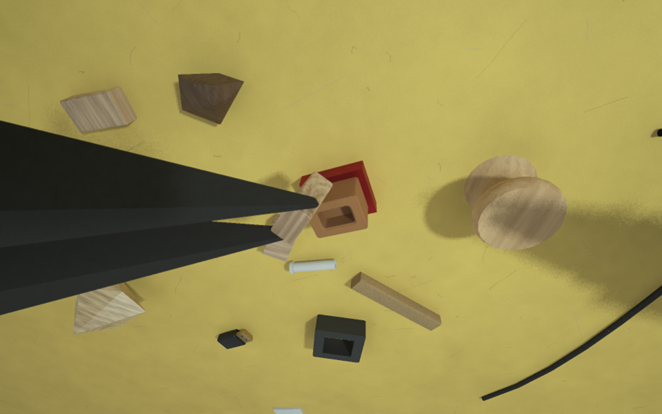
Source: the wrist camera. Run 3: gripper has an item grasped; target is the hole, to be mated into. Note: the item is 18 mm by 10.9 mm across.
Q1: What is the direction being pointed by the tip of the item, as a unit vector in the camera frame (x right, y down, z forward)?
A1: [0.29, -0.50, 0.81]
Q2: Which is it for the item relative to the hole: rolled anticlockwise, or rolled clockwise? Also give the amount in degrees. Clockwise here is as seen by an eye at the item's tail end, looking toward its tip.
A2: anticlockwise, 40°
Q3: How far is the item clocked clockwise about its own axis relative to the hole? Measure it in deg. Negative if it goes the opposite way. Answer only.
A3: -40
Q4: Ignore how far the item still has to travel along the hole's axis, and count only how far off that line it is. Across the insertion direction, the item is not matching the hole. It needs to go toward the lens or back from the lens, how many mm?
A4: Back from the lens, 22.6 mm.
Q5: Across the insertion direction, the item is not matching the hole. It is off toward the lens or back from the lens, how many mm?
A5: Toward the lens, 22.6 mm.
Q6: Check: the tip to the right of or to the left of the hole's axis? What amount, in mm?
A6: left, 13.1 mm
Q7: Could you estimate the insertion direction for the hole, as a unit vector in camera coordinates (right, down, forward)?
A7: [0.10, -0.59, 0.80]
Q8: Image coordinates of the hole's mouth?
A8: [335, 218]
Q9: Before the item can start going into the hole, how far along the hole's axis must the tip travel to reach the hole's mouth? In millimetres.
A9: 10.3 mm
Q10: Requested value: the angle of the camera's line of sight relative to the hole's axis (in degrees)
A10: 39°
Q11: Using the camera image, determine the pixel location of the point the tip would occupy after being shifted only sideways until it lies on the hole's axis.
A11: [334, 230]
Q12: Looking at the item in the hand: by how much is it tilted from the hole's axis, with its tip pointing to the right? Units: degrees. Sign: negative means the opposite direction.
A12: 12
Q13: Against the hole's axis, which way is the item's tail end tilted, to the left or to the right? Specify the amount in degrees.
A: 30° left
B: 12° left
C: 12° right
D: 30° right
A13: B
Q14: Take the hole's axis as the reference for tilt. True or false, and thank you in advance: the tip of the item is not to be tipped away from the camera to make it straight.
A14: True
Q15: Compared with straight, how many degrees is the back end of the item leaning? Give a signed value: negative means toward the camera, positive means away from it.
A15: -3°
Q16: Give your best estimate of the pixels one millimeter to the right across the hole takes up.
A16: 1.8
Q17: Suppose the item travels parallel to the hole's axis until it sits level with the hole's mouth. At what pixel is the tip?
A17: [317, 179]
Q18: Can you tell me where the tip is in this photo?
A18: [314, 190]
